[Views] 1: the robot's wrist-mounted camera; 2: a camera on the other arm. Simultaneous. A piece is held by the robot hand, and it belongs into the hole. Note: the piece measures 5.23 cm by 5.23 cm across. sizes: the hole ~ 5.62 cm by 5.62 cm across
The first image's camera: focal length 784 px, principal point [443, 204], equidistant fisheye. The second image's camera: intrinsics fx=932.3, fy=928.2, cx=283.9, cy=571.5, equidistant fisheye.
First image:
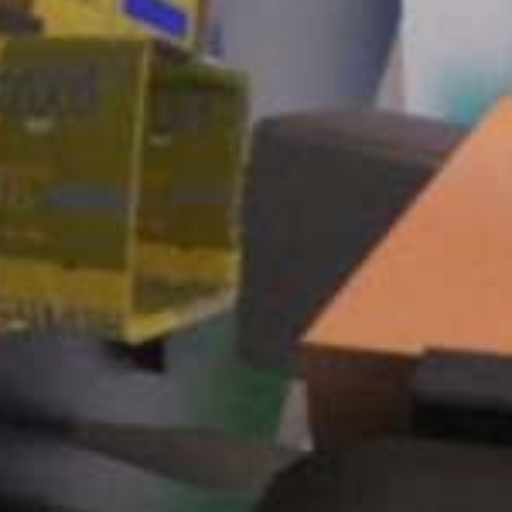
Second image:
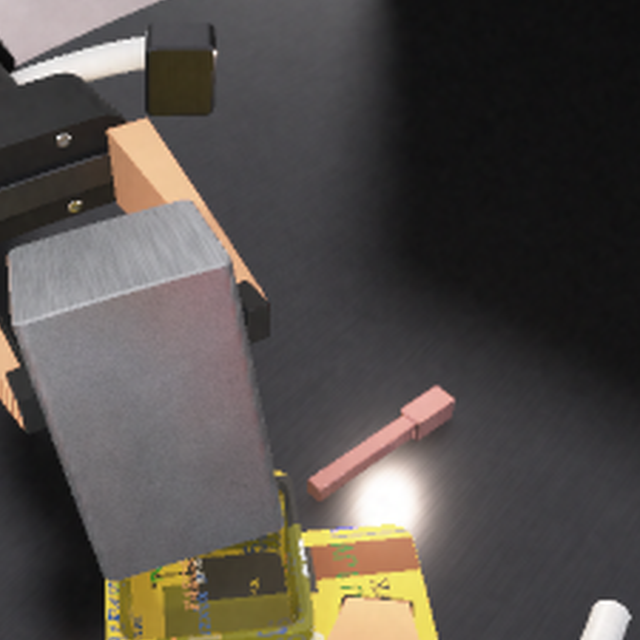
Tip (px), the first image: [305, 223]
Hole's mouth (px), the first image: [196, 190]
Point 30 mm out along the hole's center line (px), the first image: [315, 200]
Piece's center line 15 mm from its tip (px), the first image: [363, 237]
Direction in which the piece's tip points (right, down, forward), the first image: [-0.92, -0.21, 0.33]
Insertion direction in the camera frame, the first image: [-0.99, -0.08, 0.10]
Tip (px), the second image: [179, 503]
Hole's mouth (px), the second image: [203, 555]
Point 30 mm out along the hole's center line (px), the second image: [196, 496]
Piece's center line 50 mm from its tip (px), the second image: [138, 359]
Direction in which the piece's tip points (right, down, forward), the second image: [0.15, 0.72, 0.68]
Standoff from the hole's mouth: 28.0 mm
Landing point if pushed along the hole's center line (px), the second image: [187, 557]
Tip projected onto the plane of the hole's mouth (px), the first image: [195, 212]

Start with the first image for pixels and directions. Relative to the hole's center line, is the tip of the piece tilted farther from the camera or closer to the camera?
Farther

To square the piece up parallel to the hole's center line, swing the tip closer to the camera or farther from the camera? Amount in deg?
Closer, 13 deg

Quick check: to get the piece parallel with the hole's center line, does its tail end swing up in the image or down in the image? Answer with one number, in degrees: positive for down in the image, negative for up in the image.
-8

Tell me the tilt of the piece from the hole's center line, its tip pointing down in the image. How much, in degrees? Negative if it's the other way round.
-8

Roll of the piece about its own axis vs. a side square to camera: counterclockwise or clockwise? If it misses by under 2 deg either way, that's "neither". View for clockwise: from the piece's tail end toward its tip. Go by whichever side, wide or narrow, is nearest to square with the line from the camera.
Counterclockwise

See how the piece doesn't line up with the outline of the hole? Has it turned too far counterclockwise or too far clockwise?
counterclockwise

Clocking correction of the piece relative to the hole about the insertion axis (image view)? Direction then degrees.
CW 10 deg

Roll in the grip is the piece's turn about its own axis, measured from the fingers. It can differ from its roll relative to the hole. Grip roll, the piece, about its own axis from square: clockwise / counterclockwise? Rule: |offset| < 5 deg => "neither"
Clockwise
